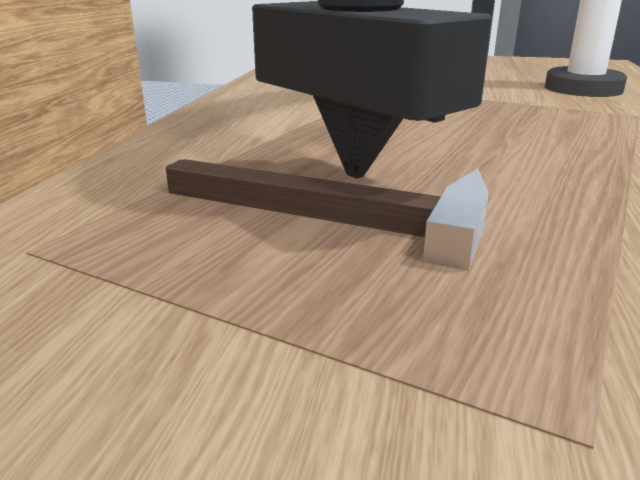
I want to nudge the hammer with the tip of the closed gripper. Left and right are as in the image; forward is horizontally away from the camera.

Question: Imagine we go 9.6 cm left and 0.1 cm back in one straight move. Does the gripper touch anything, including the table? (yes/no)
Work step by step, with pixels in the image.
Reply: Path of the gripper's tip: (355, 175) to (209, 175)
Height above the table: 1.3 cm to 1.3 cm
After 4.9 cm, a finger hits the hammer at (284, 173).
Answer: yes
